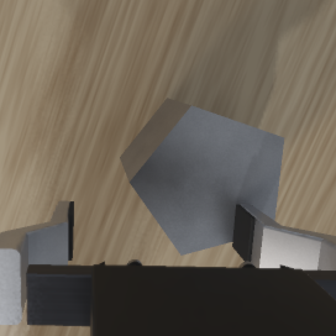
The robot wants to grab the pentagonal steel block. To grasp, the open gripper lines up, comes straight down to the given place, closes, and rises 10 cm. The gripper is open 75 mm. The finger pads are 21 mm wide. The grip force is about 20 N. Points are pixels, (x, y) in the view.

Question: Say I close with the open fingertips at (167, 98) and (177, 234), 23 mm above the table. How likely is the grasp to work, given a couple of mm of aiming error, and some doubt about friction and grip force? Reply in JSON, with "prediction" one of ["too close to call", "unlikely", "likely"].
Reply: {"prediction": "too close to call"}
